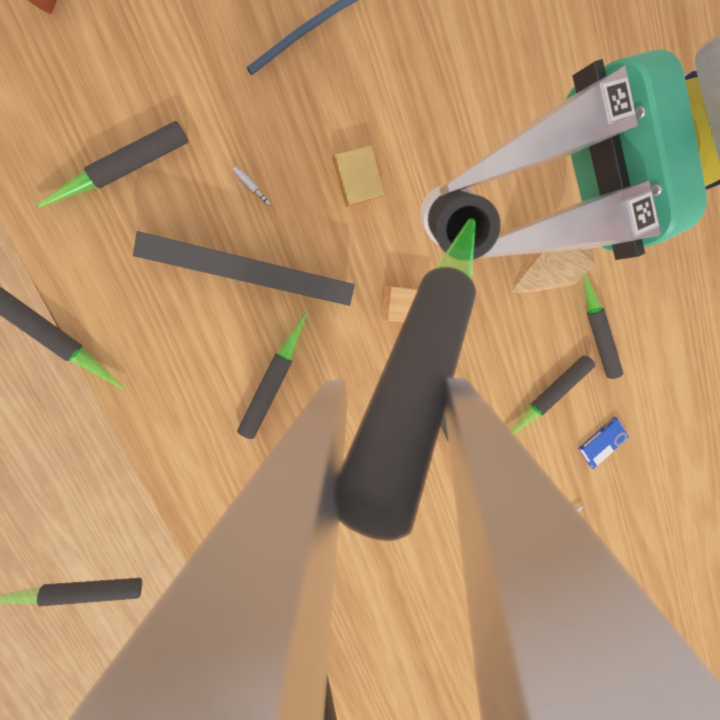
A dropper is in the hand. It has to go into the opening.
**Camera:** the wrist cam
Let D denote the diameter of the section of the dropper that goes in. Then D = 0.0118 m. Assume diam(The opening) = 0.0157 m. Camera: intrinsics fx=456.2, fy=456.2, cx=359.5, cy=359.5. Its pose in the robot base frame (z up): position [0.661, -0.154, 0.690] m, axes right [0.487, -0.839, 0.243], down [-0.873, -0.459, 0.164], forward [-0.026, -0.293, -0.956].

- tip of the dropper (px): (471, 222)
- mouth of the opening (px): (468, 228)
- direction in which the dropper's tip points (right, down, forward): [0.33, -0.67, 0.67]
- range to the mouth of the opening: 17.5 cm
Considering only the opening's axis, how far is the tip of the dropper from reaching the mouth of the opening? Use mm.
Unclear from nearly end-on: probably 5 to 24 mm. A side view would help.
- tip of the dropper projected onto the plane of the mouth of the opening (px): (464, 217)
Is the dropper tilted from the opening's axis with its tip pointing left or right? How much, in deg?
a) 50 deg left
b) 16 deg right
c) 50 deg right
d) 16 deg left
b
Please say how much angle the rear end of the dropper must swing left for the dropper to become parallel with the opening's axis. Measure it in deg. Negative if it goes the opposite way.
-16
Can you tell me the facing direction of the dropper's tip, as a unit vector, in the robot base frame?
[0.72, -0.16, -0.67]
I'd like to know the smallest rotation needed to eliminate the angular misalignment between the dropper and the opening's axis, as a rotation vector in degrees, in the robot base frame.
[3, 26, -3]
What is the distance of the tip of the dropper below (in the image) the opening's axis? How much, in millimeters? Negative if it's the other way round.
-3.7
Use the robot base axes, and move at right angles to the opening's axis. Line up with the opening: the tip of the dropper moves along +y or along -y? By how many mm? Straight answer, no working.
-y, 3.5 mm
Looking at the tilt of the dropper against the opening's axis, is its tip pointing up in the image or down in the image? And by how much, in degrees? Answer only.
up, 21 deg
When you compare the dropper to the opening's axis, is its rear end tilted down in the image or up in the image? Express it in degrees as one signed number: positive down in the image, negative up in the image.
21
